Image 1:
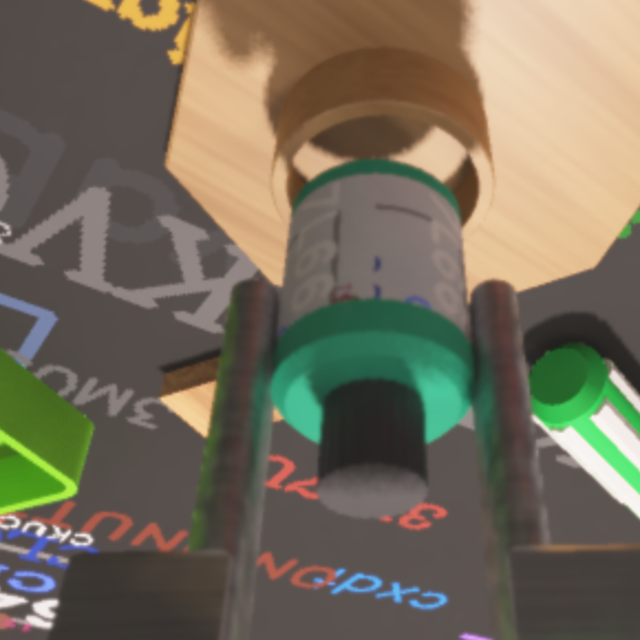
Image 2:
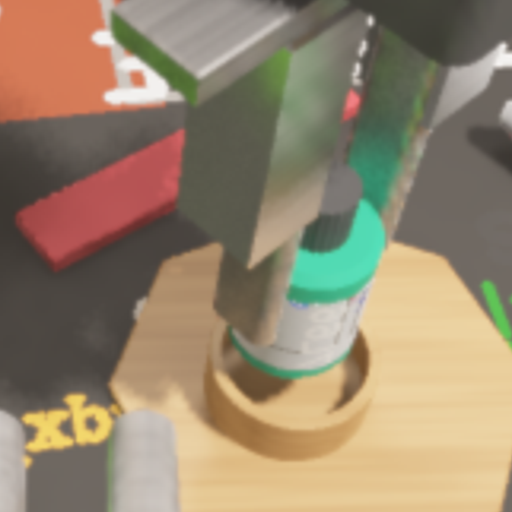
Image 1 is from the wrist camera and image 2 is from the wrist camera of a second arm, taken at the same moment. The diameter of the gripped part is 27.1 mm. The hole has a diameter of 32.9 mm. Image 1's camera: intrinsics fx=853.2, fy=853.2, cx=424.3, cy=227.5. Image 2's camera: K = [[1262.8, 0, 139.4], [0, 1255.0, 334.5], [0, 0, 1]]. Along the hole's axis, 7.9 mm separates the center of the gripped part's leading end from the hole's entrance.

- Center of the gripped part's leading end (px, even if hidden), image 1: (376, 214)
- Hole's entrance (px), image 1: (383, 192)
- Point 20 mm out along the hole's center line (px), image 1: (383, 280)
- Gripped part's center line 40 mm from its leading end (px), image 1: (373, 431)
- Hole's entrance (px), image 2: (295, 352)
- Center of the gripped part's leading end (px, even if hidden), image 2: (289, 329)
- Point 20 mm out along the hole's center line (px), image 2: (309, 301)
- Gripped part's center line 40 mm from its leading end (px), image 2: (318, 214)
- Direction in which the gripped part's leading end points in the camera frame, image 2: [-0.04, 0.54, 0.84]
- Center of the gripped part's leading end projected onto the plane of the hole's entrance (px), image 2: (284, 349)
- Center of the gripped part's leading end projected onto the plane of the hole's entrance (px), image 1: (376, 182)

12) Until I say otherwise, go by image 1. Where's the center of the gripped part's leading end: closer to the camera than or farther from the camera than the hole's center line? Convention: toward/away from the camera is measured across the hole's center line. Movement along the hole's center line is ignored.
Closer

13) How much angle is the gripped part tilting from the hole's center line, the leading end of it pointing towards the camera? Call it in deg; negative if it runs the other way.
0
